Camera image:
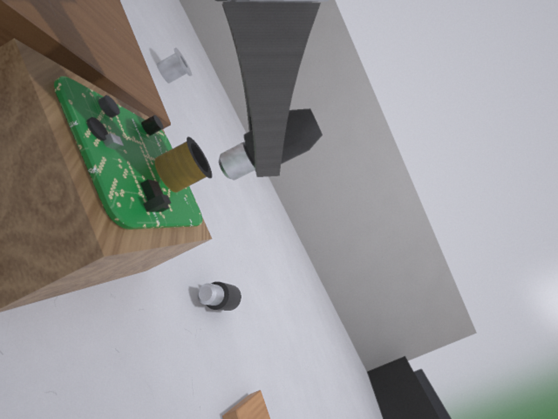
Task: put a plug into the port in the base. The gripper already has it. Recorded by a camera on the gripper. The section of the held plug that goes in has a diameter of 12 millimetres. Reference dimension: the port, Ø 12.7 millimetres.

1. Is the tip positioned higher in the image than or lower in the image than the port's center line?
Lower

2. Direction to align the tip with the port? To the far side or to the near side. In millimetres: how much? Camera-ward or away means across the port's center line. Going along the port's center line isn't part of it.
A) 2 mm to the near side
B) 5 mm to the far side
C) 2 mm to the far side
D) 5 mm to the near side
A

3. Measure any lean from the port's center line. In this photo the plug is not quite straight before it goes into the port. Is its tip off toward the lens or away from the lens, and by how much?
Away from the lens, 5°

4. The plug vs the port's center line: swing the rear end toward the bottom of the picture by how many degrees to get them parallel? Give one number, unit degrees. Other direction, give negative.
0

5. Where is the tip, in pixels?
[224, 168]

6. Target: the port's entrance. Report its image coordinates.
[199, 157]

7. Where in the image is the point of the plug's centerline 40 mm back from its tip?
[314, 123]

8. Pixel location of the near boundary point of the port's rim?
[195, 159]

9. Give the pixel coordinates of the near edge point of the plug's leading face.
[221, 170]

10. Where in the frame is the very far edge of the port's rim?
[203, 156]

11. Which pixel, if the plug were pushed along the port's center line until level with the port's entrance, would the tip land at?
[211, 175]

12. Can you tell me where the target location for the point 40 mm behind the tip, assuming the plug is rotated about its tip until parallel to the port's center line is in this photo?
[313, 123]
